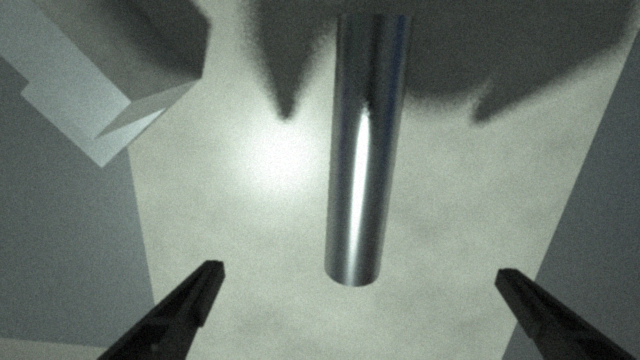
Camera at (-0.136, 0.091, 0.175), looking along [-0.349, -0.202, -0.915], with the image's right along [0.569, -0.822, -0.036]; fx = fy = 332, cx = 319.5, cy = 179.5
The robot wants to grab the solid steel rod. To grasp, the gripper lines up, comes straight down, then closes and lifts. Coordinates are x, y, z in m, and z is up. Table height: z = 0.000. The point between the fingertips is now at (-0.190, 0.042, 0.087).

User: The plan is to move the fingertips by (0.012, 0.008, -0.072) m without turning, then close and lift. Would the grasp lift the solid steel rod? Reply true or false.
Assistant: true

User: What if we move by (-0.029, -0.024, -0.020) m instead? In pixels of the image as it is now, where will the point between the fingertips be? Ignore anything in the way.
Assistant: (357, 311)

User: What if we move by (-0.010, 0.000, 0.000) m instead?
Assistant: (340, 291)

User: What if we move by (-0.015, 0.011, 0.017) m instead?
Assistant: (300, 325)

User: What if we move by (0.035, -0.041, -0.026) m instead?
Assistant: (492, 219)
